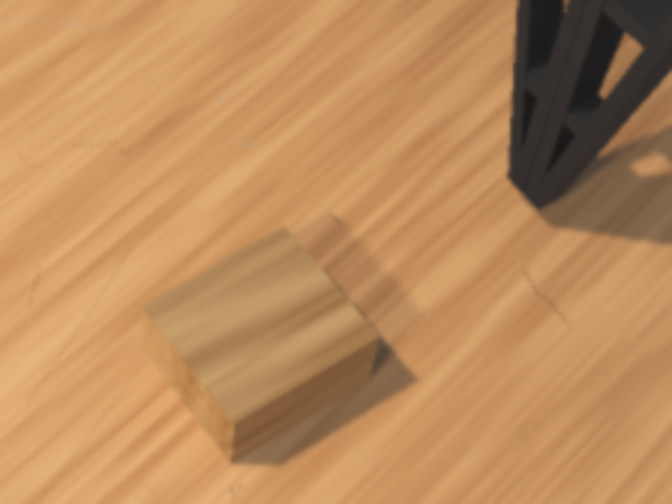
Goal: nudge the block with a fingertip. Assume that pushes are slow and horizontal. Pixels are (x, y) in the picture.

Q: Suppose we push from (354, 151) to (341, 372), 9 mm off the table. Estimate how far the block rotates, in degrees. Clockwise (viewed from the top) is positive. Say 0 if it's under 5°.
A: 28
